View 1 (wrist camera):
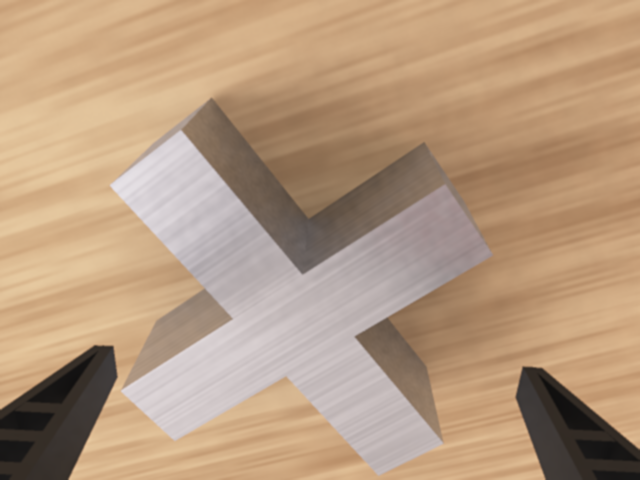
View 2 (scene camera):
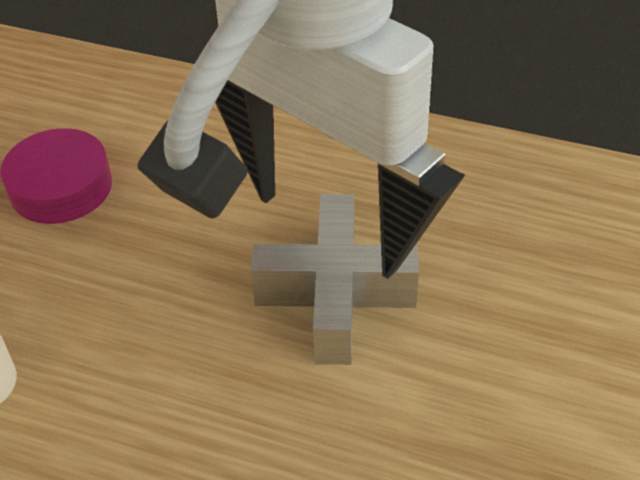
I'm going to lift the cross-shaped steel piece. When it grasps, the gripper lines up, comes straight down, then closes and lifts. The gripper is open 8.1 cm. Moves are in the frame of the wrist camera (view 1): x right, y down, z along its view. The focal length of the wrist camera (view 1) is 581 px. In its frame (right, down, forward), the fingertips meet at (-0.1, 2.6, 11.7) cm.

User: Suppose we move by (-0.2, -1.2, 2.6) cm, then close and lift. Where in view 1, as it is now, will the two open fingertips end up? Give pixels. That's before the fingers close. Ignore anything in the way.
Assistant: (146, 291) and (475, 307)

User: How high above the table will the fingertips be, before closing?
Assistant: 1.6 cm

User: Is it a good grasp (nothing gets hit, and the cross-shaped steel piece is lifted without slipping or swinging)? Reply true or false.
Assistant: true
